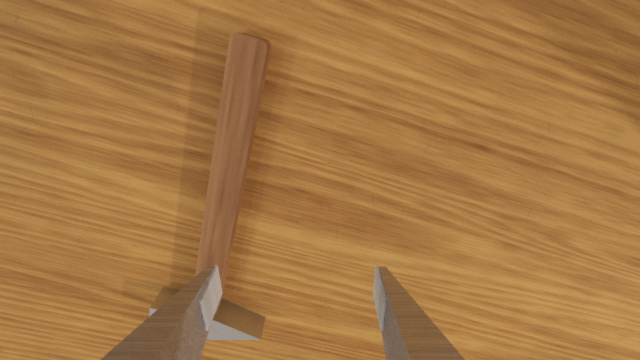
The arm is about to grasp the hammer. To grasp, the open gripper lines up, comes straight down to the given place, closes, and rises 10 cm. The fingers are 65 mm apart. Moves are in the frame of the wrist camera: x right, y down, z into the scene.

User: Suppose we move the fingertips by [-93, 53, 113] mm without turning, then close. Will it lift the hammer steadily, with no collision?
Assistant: Yes.

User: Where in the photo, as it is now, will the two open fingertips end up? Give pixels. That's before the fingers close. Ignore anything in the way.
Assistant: [146, 301] and [229, 301]
